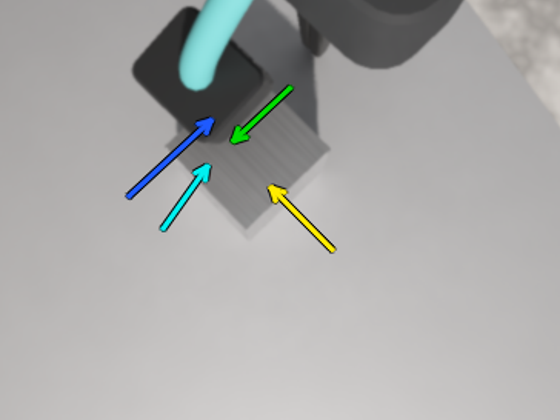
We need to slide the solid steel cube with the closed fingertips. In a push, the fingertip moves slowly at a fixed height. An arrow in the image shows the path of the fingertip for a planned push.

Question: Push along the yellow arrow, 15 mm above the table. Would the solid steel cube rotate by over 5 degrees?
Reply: No.
